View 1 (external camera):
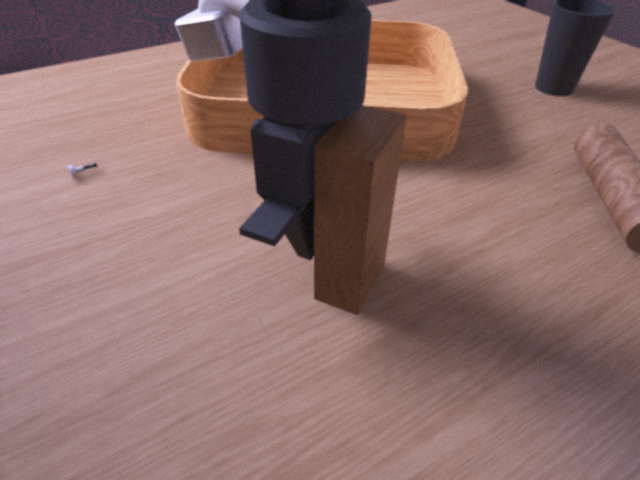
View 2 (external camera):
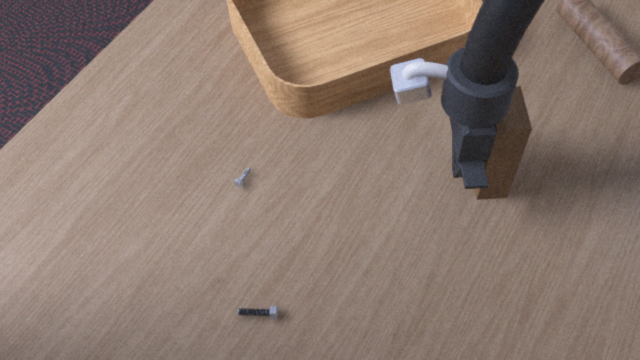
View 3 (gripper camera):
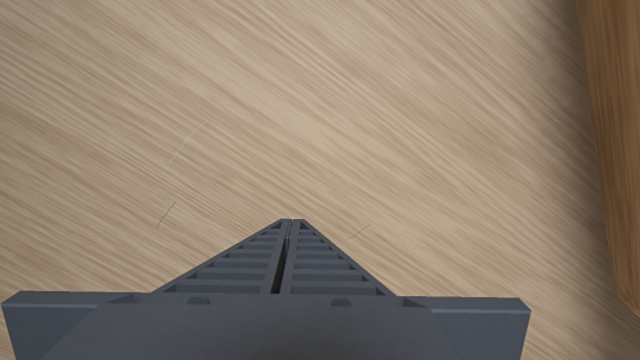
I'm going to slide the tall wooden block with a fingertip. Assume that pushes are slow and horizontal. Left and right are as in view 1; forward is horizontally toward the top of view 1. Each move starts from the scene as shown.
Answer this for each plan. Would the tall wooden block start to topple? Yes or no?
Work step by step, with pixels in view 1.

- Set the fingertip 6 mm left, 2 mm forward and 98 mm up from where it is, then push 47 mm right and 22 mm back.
Center of mass: (355, 216)
Path: (296, 137) to (376, 158)
The push is 110 mm up, and the edge of the base is 17 mm past the center of mass.
Tipping takes table friction over about 0.2, and most tables have more.
Answer: Yes

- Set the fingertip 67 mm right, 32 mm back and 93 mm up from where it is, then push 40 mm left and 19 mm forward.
Center of mass: (355, 216)
Path: (423, 178) to (351, 159)
The push is 105 mm up, and the edge of the base is 17 mm past the center of mass.
Tipping takes table friction over about 0.2, and most tables have more.
Answer: Yes
